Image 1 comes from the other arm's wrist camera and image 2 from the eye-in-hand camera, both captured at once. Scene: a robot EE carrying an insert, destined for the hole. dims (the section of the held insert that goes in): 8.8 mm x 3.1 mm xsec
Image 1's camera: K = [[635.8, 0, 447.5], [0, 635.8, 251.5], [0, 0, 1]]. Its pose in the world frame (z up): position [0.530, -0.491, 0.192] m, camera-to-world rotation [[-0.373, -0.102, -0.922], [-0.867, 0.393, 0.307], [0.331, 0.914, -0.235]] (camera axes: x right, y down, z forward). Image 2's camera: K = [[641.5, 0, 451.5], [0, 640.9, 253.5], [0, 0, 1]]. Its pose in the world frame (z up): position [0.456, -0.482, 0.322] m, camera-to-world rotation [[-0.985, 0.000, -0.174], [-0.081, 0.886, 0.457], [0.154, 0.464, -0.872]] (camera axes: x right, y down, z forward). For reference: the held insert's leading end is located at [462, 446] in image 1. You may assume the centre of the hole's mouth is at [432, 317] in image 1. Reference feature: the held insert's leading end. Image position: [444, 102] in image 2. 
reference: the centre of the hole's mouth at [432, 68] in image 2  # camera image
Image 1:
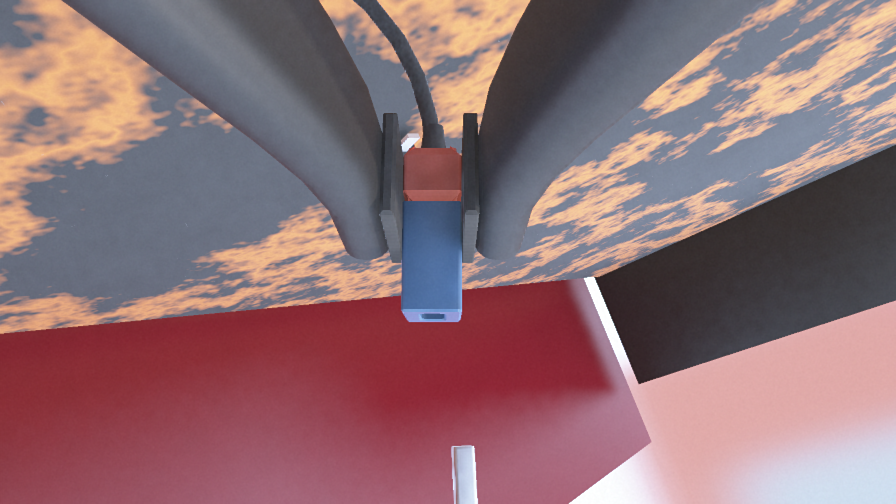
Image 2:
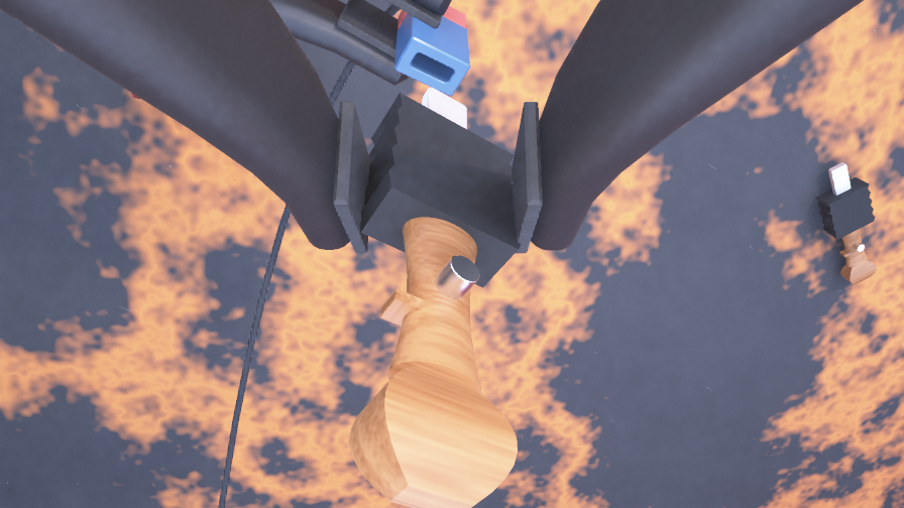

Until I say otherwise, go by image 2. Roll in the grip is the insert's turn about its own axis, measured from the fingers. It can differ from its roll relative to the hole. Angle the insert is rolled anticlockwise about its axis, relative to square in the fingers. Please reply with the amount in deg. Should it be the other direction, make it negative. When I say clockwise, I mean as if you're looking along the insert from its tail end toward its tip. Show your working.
Across its tip, its midline runs from [426, 91] to [462, 112]
Square in the fingers, that would run from [423, 102] to [465, 102]
So it's rolled about 32° clockwise
Final answer: -32
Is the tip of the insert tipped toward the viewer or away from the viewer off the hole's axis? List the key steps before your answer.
Tip at [444, 102]
50 mm back along its center line: [439, 277]
If it were straight, that would be at [450, 294]
The difference has a component of 16.4 px toward the viewer
At about 4.61 px/mm, that's 16.4 / 4.61 = 3.6 mm
Its tail end leans asin(3.6 / 50) = 4° that way, so its tip points away from the viewer
Final answer: Away
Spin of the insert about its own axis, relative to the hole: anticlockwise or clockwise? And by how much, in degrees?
Clockwise, 3°
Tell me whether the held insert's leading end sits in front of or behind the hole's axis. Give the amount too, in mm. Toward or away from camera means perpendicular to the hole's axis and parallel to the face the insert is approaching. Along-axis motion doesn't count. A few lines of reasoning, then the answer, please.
Image 2: tip at [444, 102], hole at [432, 68]
Image 1: tip at [462, 446], hole at [432, 317]
Let g be the gap along the axis, d the offset away from image 2's camera, and s the offset to the right in image 2
s ≈ 2.4 mm
In image 2 it looks 6.4 mm out along the axis: 0.5 g + 0.87 d - 0.01 s = 6.4
In image 1 it looks 19.8 mm out along the axis: 0.99 g + 0.06 d + 0.1 s = 19.8
Solving: g = 20.0 mm, d = -4.1 mm
Final answer: In front, 4.1 mm
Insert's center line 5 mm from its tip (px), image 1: [464, 480]
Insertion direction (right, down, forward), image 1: [0.00, -0.98, 0.21]
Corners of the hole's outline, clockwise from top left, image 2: [417, 52], [455, 70], [447, 84], [409, 66]
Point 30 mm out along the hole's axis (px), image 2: [433, 149]
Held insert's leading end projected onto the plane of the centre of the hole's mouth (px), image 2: [443, 51]
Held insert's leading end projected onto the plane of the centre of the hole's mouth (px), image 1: [461, 317]
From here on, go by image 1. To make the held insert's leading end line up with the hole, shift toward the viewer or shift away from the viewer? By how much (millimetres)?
Toward, 0.2 mm
